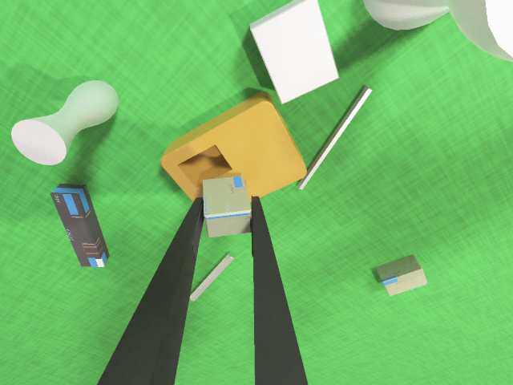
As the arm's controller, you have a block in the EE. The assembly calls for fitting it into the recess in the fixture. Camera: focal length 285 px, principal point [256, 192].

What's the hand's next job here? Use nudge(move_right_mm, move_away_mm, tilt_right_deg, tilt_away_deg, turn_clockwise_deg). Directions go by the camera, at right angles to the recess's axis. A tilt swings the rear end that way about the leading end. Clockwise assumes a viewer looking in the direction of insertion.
nudge(-13.4, -10.1, -8, 1, -28)
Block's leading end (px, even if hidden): [224, 187]
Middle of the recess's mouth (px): [205, 167]
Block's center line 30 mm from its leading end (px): [228, 219]
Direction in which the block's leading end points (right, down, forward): [-0.17, -0.59, 0.79]
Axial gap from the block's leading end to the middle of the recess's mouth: 3.6 mm
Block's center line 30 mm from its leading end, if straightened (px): [220, 219]
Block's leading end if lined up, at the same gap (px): [204, 170]
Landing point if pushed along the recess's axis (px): [224, 184]
